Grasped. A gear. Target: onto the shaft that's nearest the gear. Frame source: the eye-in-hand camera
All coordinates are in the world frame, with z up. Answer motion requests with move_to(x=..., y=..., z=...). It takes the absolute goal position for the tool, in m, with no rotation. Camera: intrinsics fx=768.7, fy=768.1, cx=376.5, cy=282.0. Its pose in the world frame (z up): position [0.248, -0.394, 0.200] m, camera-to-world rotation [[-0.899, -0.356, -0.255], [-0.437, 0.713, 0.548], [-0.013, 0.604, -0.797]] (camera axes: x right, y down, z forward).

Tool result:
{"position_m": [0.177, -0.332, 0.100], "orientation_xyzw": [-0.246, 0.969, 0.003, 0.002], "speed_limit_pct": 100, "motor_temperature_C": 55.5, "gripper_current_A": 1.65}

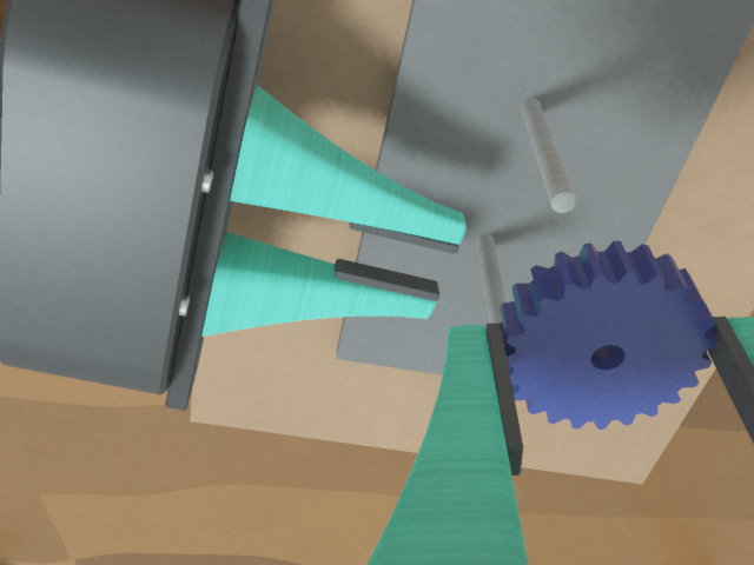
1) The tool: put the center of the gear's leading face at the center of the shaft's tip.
move_to(x=0.178, y=-0.335, z=0.063)
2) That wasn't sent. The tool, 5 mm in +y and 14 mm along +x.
move_to(x=0.191, y=-0.327, z=0.100)
